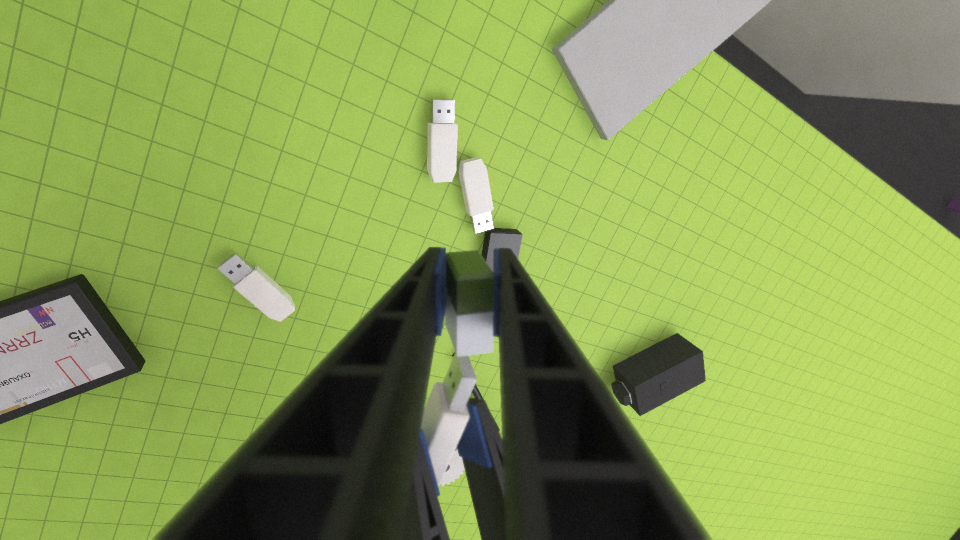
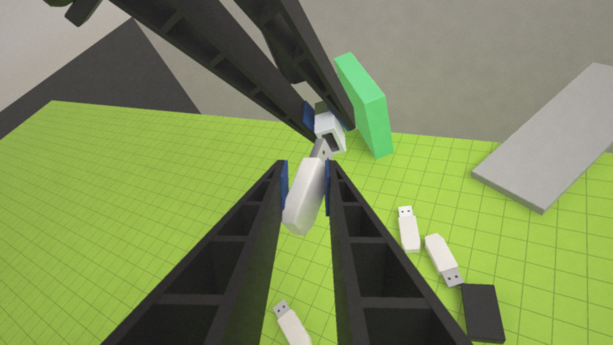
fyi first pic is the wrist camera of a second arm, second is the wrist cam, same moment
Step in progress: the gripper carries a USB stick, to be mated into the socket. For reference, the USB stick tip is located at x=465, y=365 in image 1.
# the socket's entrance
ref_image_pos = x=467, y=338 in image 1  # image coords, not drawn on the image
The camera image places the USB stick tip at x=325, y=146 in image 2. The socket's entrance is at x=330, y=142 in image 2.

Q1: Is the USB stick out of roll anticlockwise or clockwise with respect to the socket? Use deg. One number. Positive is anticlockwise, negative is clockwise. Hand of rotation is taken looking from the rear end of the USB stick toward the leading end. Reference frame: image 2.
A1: +1
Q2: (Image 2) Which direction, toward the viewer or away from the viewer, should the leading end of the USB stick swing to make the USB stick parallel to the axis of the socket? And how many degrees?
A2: away, 8°
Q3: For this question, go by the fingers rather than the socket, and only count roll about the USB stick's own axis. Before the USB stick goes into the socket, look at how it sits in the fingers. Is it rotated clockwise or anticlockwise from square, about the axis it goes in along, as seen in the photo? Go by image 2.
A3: It's rotated anticlockwise from square.
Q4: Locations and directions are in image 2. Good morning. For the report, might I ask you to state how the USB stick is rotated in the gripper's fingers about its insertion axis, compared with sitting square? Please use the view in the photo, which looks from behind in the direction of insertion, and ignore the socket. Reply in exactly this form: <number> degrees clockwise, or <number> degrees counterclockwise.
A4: 24 degrees counterclockwise
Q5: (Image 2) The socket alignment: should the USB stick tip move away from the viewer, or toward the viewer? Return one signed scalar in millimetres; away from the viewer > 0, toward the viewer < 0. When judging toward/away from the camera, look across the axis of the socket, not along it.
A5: +3.6
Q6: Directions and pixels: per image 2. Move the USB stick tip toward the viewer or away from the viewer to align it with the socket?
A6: away
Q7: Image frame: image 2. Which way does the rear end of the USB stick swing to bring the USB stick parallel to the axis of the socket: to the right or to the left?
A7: right
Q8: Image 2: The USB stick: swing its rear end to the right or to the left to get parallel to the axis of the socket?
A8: right
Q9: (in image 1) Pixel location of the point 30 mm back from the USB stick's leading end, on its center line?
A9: x=432, y=444
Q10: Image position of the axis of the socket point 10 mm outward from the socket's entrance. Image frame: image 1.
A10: x=467, y=367
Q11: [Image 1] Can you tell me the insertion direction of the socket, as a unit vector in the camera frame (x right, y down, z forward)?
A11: [0.02, -0.91, -0.41]
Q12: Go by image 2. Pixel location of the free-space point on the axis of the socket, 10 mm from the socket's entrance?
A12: x=331, y=157
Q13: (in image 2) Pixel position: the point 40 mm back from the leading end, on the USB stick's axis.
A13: x=296, y=221
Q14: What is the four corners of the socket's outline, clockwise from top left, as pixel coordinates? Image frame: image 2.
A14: x=321, y=135, x=331, y=132, x=339, y=149, x=330, y=152
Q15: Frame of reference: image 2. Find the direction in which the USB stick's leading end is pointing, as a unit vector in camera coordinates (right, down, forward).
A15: [0.33, -0.81, 0.49]
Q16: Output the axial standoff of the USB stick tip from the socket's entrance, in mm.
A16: 6.1 mm
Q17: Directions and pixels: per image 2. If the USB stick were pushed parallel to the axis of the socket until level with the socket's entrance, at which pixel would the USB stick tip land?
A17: x=325, y=137
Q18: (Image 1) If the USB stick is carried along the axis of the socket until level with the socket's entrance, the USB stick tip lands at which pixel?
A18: x=466, y=346
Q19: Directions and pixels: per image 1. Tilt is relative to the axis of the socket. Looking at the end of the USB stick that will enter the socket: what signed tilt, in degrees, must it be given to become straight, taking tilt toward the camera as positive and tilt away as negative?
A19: 4°
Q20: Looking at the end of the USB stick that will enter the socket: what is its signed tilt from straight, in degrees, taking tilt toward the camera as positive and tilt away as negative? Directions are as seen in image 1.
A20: -4°
